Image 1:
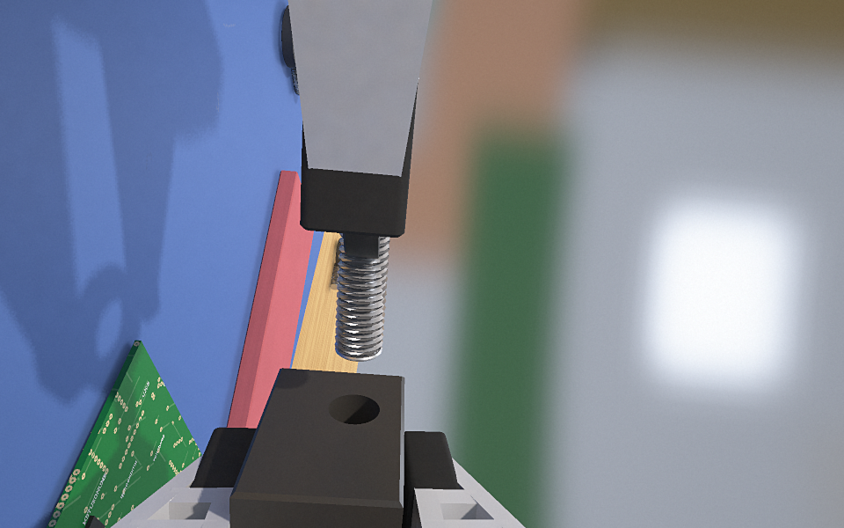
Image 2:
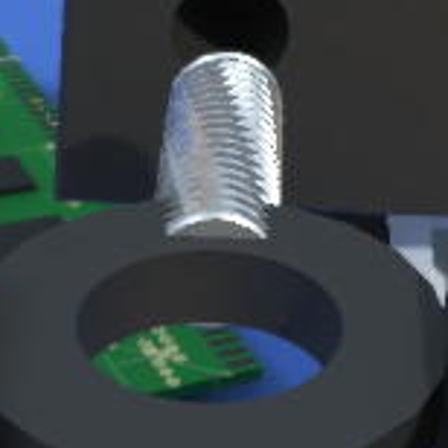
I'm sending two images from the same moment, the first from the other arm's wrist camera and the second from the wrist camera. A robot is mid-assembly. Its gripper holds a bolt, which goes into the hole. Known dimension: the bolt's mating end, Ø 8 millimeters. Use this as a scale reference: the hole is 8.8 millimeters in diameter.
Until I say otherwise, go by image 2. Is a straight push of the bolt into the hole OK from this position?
Yes. It's lined up and straight, so push it straight in.

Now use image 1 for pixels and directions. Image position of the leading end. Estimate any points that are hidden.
(358, 350)

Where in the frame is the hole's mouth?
(354, 408)

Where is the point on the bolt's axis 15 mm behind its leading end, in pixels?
(363, 265)

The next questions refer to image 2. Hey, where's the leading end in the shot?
(225, 100)

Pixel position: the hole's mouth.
(230, 31)

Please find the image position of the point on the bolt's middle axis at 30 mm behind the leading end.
(208, 356)

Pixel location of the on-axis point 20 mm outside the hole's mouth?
(219, 163)

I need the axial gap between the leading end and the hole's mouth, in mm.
11 mm

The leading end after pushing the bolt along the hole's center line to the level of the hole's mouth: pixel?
(231, 30)

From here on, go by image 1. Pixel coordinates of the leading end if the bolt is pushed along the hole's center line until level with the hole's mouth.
(354, 409)
